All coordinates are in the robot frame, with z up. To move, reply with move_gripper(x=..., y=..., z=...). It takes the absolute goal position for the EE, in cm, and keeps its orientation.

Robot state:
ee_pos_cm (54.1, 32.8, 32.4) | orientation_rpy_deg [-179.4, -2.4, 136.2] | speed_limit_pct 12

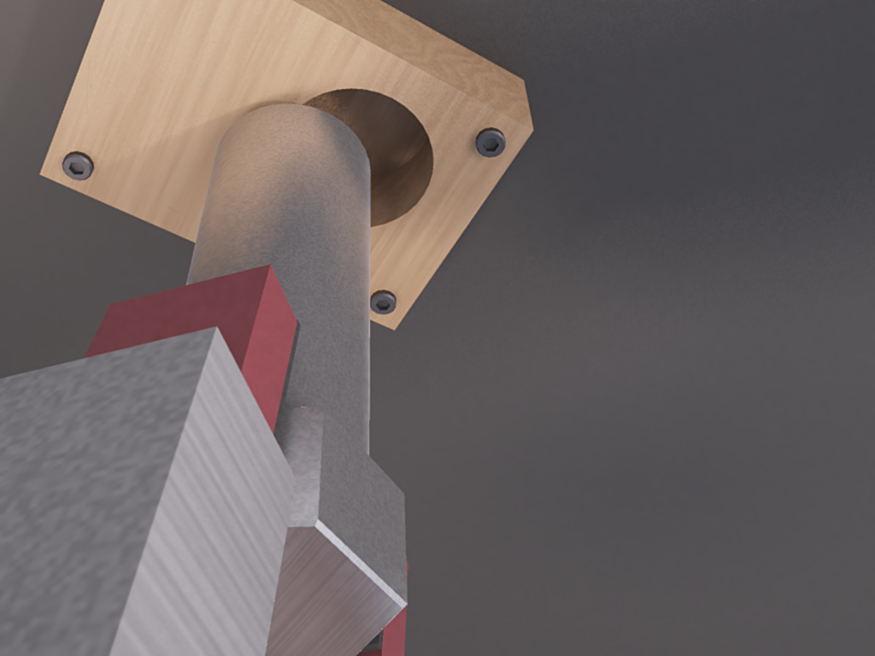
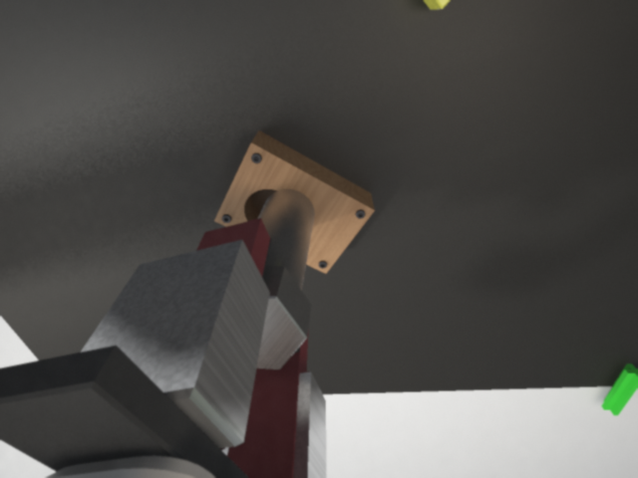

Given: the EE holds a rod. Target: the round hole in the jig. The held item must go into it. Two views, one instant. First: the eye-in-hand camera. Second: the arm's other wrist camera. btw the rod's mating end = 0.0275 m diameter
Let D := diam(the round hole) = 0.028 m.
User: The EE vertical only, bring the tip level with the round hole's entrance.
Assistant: move_gripper(x=54.1, y=32.8, z=32.2)
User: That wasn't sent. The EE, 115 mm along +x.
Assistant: move_gripper(x=65.6, y=32.8, z=32.4)
